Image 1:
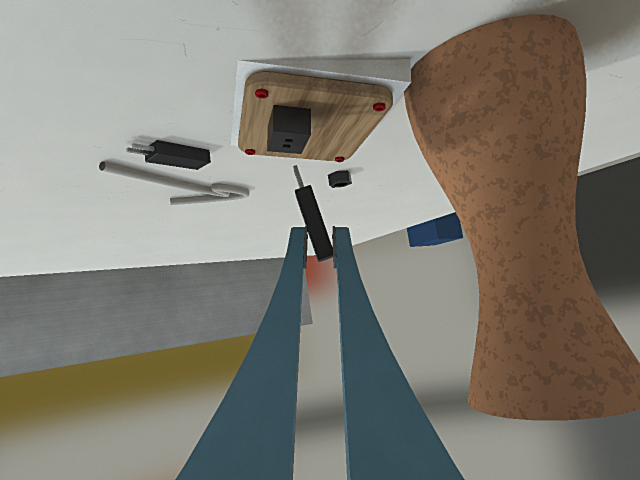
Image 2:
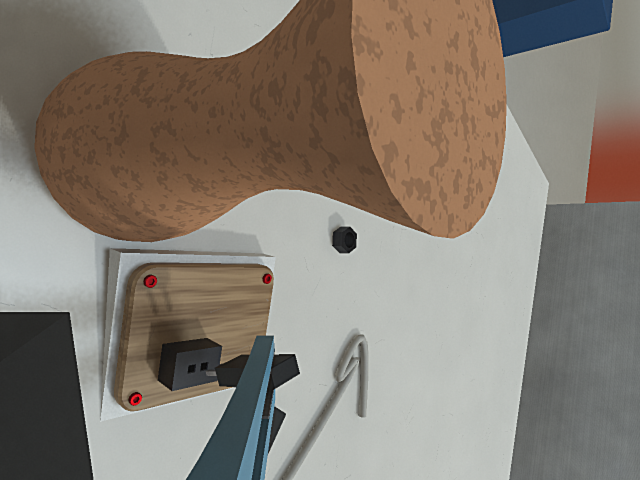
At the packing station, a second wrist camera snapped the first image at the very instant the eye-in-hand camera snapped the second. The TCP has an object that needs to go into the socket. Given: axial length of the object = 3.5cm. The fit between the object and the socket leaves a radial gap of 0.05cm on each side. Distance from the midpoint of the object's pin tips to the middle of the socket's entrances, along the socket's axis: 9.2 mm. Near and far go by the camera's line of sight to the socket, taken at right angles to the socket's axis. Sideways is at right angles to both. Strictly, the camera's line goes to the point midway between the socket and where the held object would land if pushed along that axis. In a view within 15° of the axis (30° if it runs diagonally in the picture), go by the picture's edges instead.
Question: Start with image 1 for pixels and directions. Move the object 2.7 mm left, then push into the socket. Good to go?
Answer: Not yet. Tilt the object's back end 19° left and 3° toward the camera, pivoting on its leading end. Twist it 13° clockwise, as seen from its back end. Then make that move, and push it straight in.
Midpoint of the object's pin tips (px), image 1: (295, 167)
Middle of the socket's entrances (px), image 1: (288, 143)
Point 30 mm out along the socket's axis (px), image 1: (287, 223)
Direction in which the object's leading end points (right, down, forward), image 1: [-0.32, -0.94, 0.10]
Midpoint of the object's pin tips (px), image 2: (214, 369)
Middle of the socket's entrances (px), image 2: (198, 367)
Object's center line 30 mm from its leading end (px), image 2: (273, 371)
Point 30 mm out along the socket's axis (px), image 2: (251, 401)
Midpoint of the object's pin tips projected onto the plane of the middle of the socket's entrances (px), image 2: (199, 360)
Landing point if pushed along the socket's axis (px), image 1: (295, 144)
